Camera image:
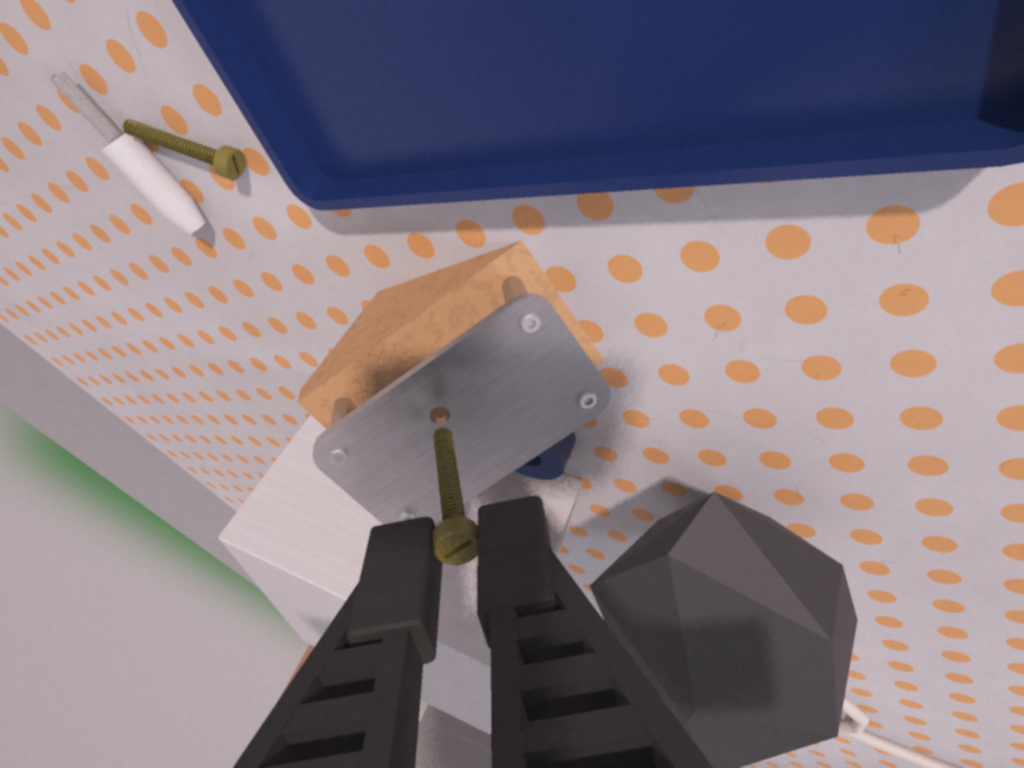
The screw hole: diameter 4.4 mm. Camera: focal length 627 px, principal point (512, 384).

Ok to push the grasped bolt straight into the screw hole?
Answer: Yes. It's lined up and straight, so slide it straight in.
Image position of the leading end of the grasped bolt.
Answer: (442, 434)
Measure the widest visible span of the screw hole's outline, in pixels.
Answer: 21 px
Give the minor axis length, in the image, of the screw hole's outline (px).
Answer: 17 px
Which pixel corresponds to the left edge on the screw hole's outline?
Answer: (429, 416)
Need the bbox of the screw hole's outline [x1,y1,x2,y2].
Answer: [429, 406, 450, 424]
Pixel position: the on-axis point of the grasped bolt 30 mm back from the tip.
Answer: (456, 537)
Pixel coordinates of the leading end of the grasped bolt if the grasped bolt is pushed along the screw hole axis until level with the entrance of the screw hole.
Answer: (439, 414)
